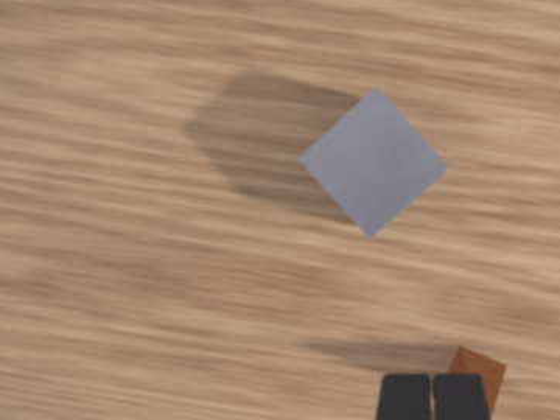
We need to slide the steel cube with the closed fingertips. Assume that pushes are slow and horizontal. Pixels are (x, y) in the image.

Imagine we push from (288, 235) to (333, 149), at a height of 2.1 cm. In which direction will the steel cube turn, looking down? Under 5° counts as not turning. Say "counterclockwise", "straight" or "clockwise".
clockwise
